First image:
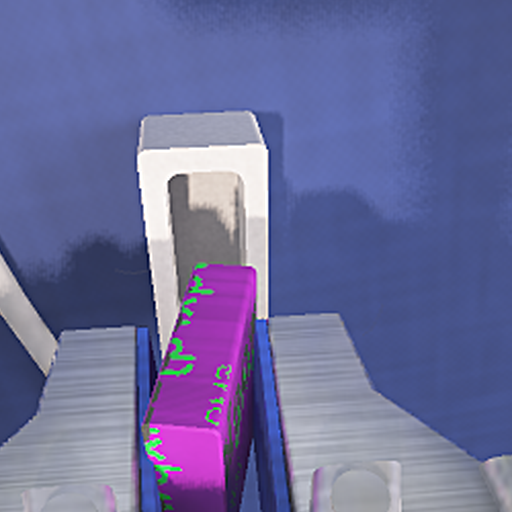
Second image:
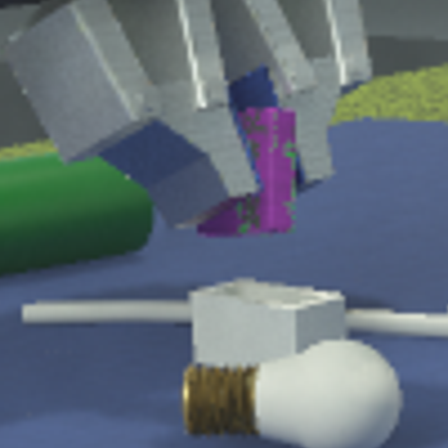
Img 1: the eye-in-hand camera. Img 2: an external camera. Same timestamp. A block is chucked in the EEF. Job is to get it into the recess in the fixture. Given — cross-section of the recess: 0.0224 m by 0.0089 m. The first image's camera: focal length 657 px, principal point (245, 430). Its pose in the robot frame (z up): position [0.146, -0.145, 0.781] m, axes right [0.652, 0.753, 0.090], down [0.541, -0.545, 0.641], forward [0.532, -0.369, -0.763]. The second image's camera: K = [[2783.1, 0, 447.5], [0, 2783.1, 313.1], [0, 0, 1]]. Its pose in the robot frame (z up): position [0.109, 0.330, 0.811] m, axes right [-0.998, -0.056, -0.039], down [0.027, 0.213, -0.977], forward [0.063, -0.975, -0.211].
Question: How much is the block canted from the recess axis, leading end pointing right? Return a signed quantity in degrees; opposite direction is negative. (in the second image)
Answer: -4

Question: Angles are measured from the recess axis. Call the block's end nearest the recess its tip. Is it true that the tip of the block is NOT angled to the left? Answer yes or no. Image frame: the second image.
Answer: no

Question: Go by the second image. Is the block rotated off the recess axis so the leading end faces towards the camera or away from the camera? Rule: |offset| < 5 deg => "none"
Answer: towards

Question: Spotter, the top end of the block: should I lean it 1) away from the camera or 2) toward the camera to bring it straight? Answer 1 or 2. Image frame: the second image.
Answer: 2

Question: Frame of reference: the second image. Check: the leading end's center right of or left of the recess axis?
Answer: left

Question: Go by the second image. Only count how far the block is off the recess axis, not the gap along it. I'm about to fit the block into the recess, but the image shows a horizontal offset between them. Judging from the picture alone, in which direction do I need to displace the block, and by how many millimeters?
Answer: Right, 3.4 mm.

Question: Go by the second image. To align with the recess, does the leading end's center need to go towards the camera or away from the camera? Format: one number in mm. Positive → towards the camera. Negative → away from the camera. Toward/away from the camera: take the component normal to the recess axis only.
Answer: 1.6

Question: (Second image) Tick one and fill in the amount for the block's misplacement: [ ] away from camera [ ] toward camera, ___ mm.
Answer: Away from camera, 1.6 mm

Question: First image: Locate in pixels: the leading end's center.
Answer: (229, 340)

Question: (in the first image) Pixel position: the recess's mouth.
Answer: (209, 266)

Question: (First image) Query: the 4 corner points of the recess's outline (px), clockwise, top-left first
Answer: (163, 174), (244, 169), (248, 343), (181, 348)

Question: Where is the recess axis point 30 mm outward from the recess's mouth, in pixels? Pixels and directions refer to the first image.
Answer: (226, 425)

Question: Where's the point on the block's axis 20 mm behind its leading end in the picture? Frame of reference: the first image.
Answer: (195, 484)

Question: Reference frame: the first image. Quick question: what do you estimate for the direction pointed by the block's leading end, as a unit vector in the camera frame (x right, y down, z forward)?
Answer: [0.14, -0.74, 0.65]

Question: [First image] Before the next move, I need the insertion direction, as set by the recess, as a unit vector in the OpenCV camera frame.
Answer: [-0.09, -0.64, 0.76]

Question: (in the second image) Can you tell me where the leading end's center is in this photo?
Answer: (245, 234)

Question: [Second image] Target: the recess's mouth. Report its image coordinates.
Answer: (267, 293)

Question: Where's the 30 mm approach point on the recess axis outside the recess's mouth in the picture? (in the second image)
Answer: (258, 131)

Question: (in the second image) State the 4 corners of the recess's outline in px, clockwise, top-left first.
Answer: (207, 291), (243, 283), (327, 296), (292, 305)

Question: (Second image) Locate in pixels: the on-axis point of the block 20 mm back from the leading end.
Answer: (247, 125)

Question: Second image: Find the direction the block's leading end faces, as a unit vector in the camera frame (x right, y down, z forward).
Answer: [-0.01, 1.00, -0.06]

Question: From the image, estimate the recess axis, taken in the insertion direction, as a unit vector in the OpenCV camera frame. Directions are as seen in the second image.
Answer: [0.04, 0.98, 0.21]

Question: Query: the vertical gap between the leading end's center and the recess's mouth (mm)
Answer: 11.1 mm

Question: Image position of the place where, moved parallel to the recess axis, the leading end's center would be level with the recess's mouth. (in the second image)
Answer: (248, 293)

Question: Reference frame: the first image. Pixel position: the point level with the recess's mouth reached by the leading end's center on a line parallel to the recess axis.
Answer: (223, 292)

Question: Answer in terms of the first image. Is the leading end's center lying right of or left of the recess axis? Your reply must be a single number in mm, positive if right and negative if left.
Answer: 1.2

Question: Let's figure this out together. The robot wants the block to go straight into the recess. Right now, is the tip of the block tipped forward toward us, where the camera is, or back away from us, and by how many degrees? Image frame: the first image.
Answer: Forward toward us, 8 degrees.

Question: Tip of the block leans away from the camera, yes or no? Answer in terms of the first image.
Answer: No
